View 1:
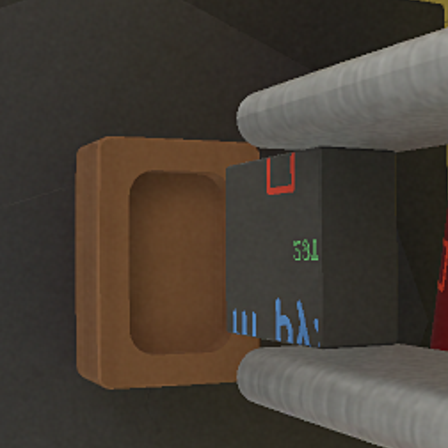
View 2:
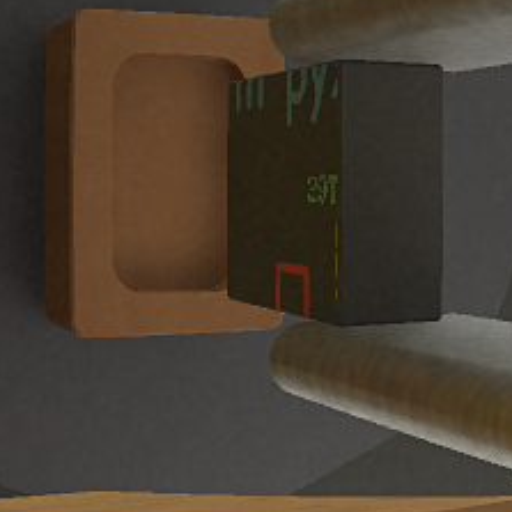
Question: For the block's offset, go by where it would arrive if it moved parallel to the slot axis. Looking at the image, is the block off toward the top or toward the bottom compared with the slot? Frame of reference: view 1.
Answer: It's off toward the top of the image.
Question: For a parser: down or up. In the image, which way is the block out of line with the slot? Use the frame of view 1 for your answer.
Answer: up
